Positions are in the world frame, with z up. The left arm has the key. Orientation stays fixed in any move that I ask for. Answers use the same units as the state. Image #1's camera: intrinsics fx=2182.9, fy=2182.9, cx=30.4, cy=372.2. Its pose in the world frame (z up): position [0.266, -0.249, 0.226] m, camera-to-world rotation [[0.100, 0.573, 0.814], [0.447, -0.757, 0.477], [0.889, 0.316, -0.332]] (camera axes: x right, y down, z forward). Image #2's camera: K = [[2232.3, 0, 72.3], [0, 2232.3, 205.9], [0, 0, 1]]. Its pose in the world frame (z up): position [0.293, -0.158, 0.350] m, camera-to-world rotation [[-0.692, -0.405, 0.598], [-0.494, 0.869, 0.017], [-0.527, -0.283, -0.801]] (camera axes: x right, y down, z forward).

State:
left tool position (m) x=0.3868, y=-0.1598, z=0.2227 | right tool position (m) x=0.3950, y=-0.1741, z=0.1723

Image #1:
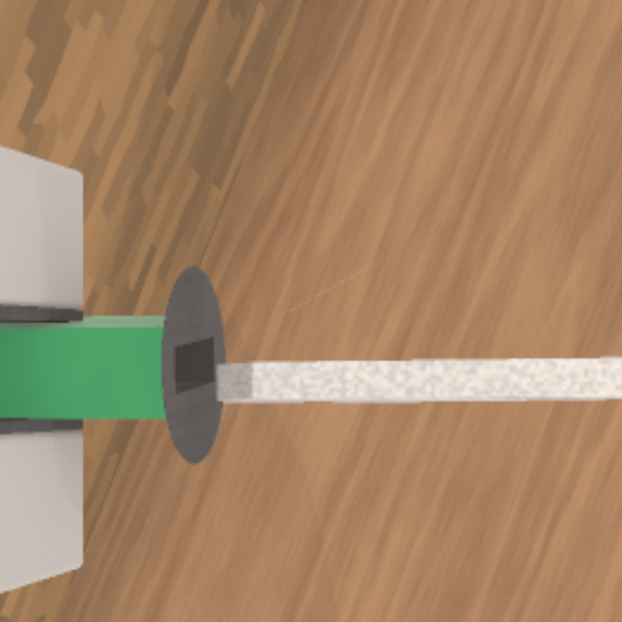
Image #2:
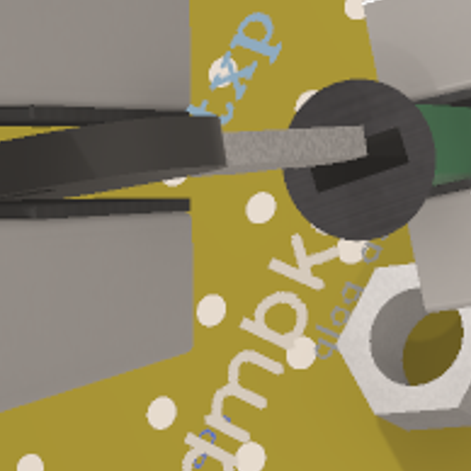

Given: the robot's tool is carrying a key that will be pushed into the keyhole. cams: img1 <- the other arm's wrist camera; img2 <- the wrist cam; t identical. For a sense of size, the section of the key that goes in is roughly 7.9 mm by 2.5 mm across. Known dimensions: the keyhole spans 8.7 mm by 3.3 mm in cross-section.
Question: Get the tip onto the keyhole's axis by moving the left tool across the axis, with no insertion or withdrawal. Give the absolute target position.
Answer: x=0.3854, y=-0.1593, z=0.2222
